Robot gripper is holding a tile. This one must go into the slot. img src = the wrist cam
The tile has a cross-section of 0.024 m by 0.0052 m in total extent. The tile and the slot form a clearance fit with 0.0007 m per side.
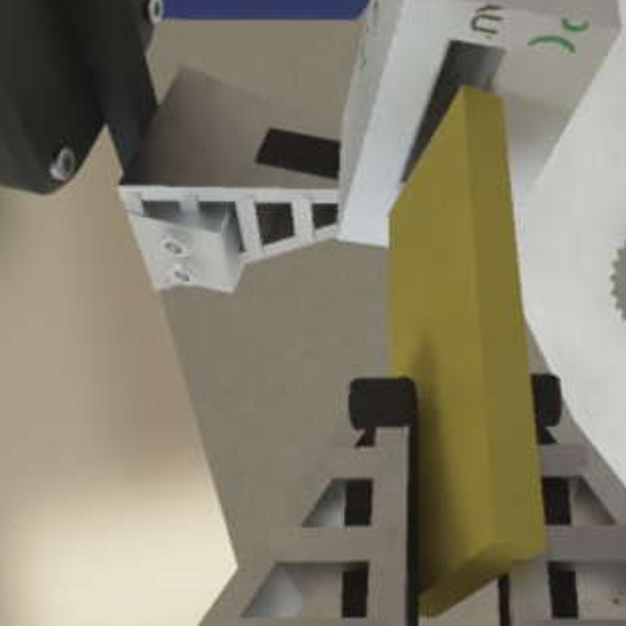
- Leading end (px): (440, 158)
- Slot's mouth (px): (448, 125)
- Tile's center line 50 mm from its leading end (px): (458, 519)
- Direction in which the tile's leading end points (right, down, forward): [0.00, -0.87, 0.49]
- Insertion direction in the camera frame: [0.02, -0.90, 0.43]
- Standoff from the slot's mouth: 1.9 mm
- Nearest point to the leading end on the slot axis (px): (448, 136)
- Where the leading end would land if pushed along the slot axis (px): (440, 147)
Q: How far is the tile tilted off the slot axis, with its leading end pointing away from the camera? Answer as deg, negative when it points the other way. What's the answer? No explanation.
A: 3.7
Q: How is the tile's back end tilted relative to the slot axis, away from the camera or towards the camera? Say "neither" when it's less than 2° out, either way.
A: Towards
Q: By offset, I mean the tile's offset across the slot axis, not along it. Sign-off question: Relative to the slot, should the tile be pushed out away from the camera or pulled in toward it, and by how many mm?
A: In toward the camera, 4.0 mm
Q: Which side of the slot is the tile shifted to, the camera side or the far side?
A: The far side, 4.0 mm.
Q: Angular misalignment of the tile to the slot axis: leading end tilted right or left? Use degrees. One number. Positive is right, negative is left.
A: -1.4
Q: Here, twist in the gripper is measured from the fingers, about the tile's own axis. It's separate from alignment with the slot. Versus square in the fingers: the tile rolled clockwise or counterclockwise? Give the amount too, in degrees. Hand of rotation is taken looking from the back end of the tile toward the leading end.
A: Clockwise, 25.8°
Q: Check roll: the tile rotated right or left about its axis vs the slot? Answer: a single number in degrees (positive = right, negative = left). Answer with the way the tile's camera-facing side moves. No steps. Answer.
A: 9.1
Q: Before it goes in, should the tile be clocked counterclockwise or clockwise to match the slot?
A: counterclockwise
